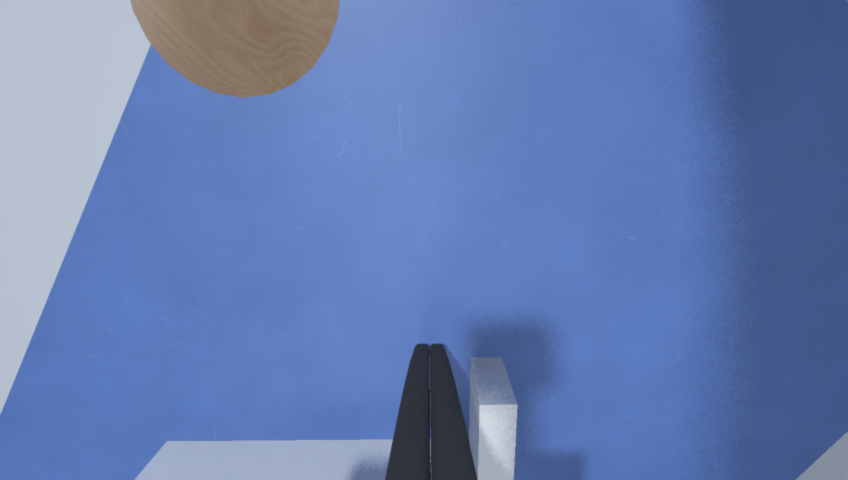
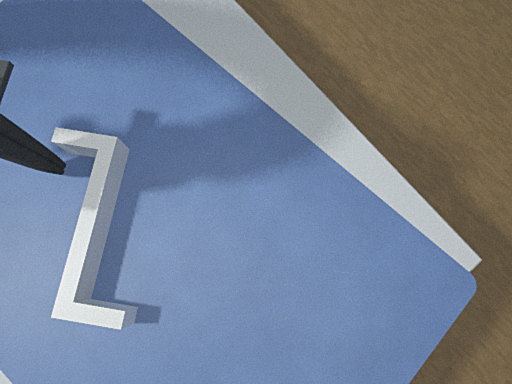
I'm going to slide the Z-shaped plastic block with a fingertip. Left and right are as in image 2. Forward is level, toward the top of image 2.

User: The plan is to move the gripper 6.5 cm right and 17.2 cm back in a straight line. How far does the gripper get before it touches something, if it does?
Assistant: About 7.6 cm
